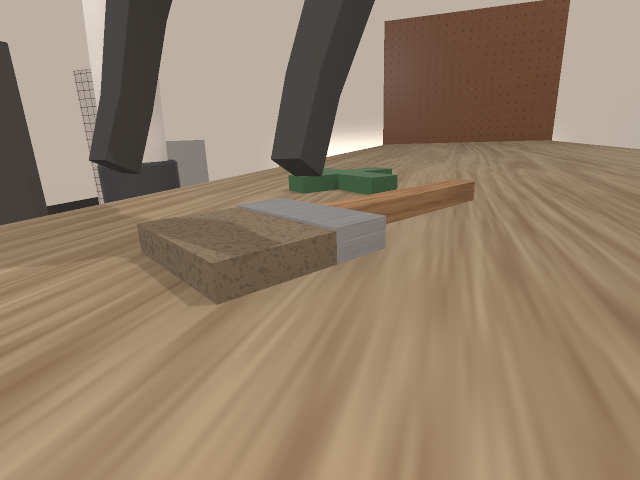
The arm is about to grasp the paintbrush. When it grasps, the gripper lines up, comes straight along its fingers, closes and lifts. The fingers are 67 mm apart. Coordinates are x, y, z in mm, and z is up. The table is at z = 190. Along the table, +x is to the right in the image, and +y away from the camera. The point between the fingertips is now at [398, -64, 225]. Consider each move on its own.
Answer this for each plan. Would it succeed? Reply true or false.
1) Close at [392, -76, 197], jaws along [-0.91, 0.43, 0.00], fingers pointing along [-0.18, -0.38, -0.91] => false
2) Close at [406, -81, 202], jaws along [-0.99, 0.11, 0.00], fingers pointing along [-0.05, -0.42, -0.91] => false
